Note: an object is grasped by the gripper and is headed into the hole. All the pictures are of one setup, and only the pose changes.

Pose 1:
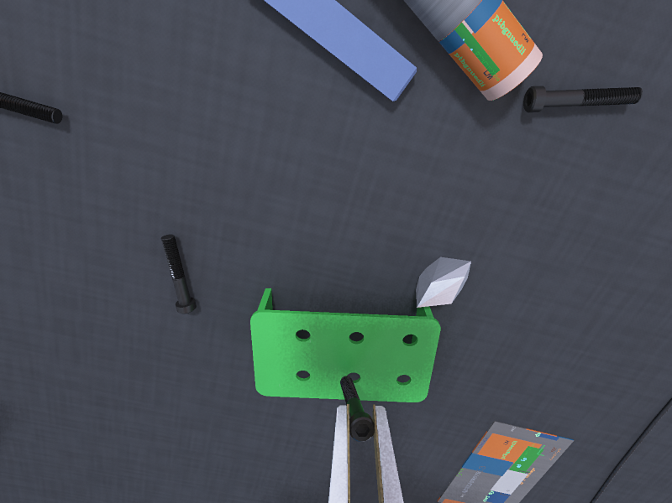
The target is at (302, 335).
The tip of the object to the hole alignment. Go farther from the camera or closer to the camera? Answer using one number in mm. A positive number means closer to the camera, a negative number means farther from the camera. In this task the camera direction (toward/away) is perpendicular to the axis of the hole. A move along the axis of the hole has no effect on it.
21.6
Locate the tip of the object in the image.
(346, 381)
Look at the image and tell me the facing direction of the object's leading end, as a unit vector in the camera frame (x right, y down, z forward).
[-0.12, -0.08, 0.99]

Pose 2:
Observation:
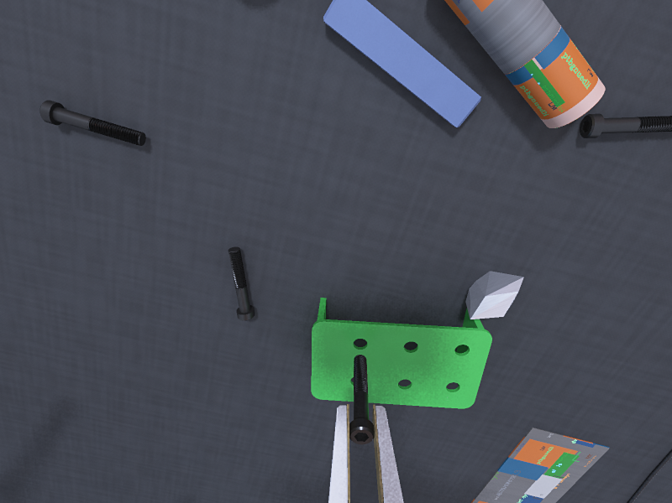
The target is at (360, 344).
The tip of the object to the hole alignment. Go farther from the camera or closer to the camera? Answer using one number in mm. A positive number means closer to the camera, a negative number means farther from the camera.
1.7
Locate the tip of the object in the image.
(360, 359)
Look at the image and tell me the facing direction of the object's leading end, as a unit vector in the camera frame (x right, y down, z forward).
[0.05, -0.44, 0.90]

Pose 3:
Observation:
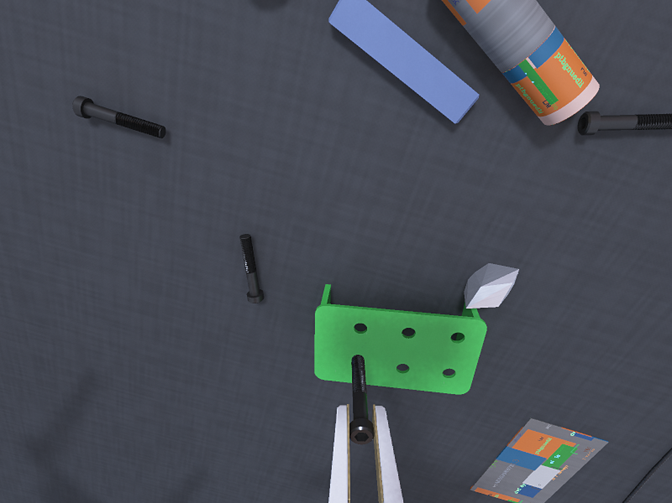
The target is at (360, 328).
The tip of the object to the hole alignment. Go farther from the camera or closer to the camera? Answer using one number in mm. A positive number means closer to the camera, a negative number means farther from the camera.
1.7
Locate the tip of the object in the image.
(357, 359)
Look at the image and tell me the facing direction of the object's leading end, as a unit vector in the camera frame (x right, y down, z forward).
[0.02, -0.44, 0.90]

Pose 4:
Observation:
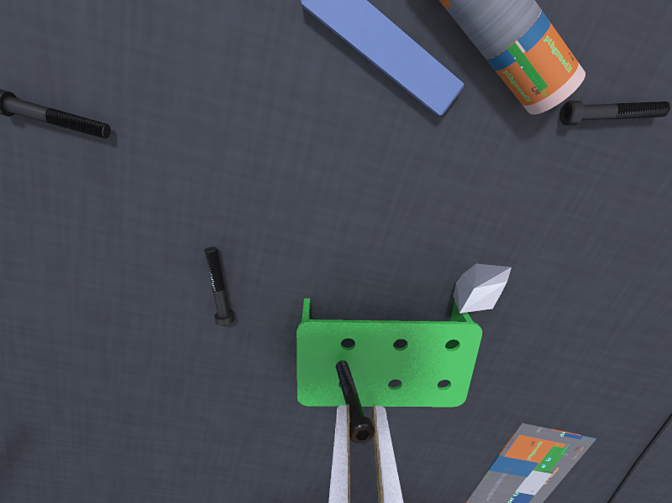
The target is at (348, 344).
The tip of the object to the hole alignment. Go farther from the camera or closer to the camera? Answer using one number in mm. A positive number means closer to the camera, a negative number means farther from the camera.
9.8
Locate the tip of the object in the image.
(341, 365)
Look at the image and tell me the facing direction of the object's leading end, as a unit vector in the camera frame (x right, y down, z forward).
[-0.17, -0.34, 0.92]

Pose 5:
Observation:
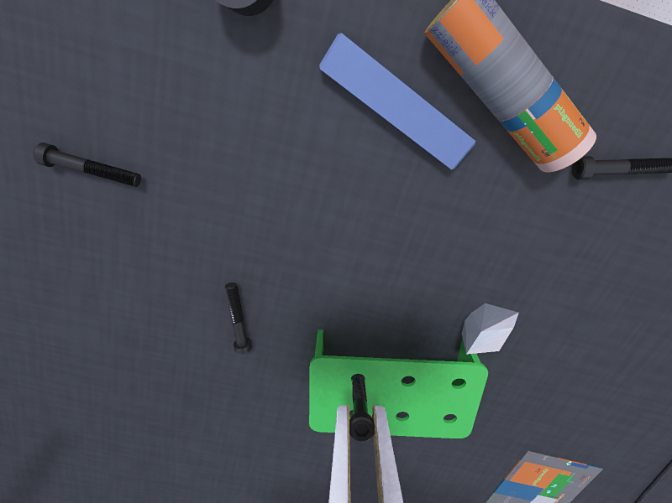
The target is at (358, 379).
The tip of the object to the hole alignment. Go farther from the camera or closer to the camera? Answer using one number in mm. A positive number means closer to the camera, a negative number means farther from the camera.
-2.7
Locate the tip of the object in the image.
(358, 381)
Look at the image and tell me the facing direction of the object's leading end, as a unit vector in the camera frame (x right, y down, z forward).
[0.03, -0.08, 1.00]

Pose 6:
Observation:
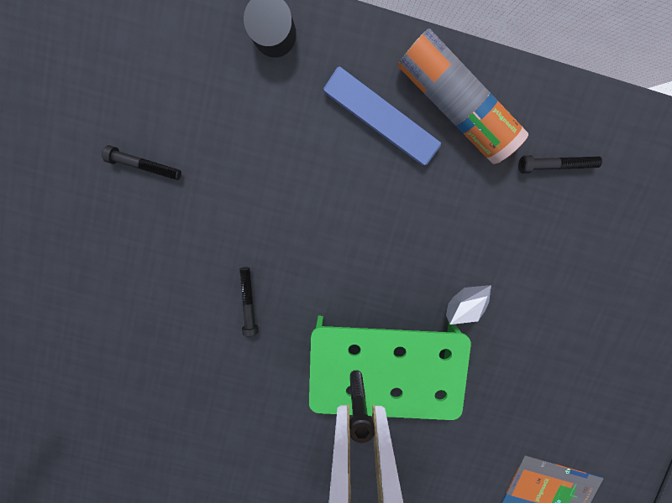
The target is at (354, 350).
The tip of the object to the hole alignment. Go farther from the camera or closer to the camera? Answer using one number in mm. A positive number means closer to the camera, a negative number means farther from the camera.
0.3
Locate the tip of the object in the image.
(356, 375)
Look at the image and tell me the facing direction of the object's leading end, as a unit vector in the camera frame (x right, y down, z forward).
[0.00, -0.18, 0.98]

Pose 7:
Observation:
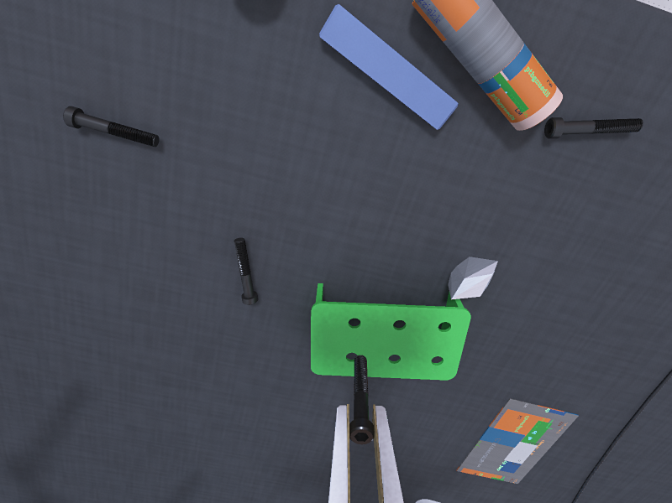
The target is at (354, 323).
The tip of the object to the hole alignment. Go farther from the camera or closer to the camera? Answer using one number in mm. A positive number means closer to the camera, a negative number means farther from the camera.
-2.4
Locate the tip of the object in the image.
(360, 359)
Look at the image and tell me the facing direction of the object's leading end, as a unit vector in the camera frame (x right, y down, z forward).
[0.05, -0.43, 0.90]

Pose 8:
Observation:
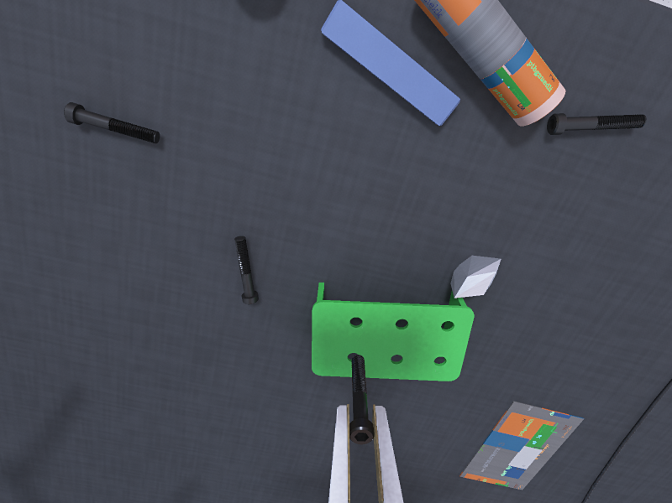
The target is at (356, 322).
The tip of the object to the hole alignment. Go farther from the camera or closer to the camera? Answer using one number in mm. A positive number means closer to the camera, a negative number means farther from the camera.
0.0
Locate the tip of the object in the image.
(357, 359)
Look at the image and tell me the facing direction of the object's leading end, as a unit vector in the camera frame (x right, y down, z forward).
[0.02, -0.44, 0.90]
